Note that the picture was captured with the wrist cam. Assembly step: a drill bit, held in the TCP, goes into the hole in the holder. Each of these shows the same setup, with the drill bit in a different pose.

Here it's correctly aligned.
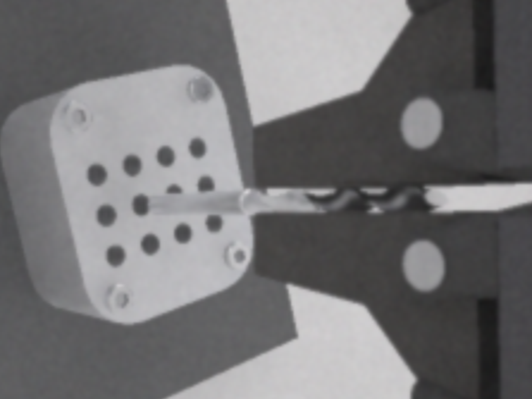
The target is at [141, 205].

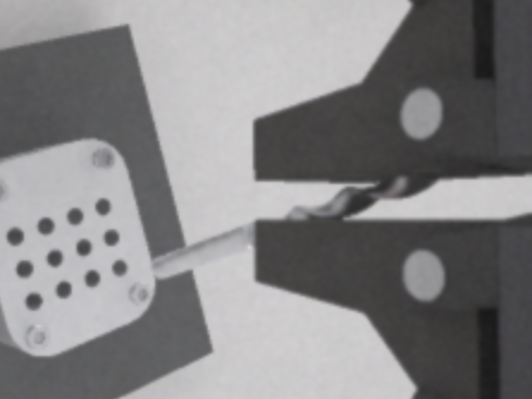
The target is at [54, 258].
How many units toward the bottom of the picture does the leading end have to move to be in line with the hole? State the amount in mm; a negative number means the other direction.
0.4
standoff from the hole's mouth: 43.0 mm

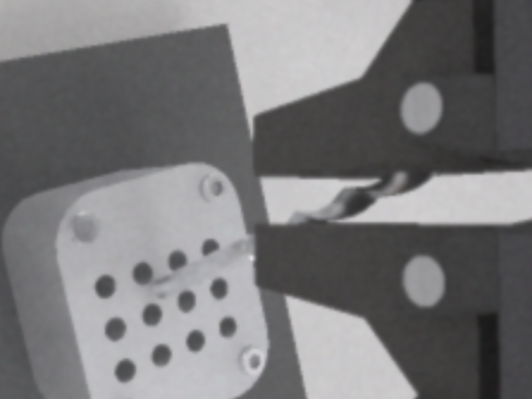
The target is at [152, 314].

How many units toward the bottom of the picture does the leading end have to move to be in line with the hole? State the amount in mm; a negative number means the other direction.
4.6
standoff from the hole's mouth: 0.6 mm
